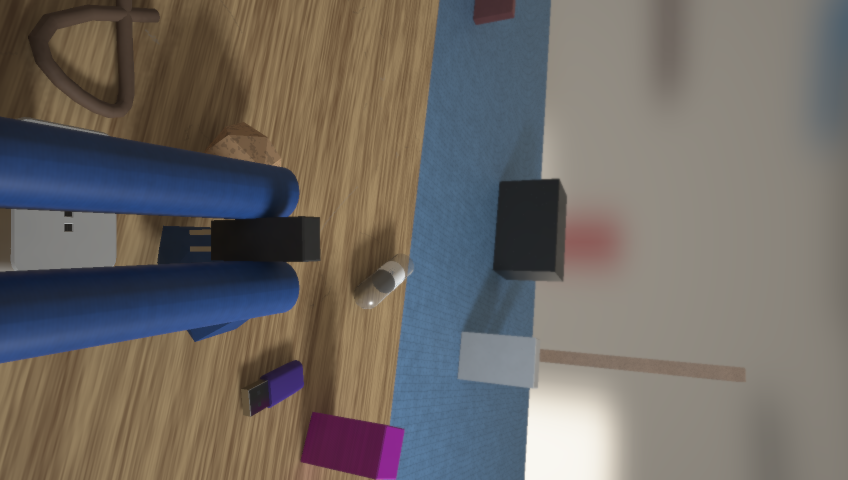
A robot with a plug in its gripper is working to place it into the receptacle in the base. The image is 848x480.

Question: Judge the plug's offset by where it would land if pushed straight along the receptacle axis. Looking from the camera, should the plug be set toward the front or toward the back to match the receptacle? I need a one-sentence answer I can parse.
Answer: It should be set toward the front.
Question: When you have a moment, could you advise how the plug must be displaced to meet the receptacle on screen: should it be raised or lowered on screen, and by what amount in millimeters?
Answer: Raised, 5.0 mm
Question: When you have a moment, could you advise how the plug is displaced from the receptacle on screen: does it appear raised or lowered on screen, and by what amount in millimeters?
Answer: Lowered, 5.0 mm
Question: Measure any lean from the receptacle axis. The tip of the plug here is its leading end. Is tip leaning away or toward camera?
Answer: away
